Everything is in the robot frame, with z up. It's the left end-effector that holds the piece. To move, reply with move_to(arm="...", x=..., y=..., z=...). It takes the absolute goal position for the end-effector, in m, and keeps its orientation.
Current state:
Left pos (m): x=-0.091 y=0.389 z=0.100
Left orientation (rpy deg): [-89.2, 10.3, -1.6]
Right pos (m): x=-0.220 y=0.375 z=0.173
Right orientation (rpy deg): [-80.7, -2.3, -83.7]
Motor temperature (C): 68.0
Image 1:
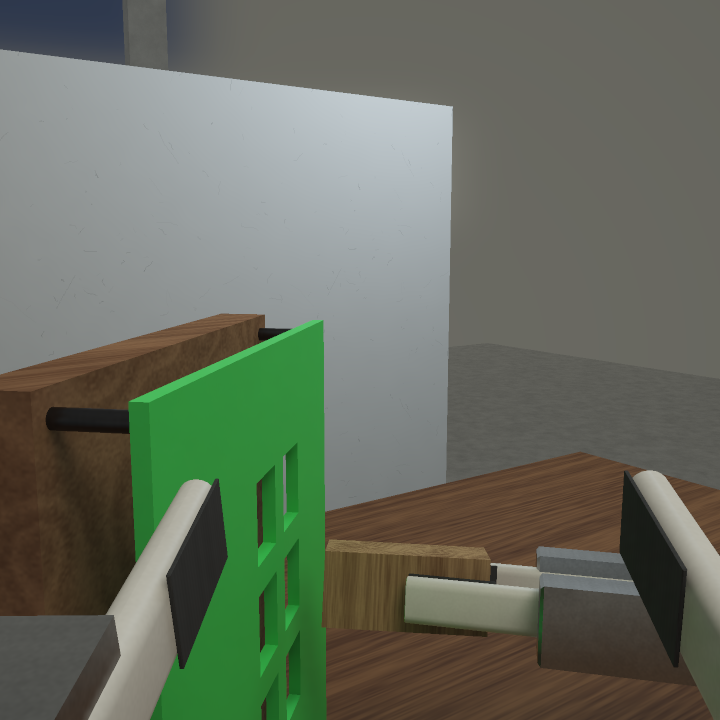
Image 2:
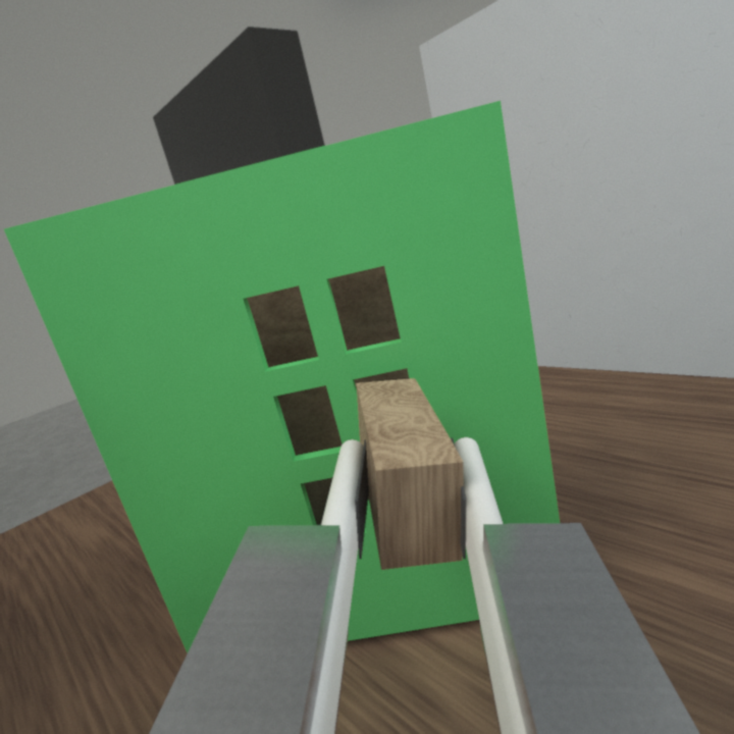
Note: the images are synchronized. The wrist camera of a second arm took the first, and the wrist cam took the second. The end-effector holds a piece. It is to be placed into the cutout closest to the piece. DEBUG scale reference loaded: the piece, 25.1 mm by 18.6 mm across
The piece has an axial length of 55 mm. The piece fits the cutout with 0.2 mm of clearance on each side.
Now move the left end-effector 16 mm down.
move_to(arm="left", x=-0.091, y=0.389, z=0.084)
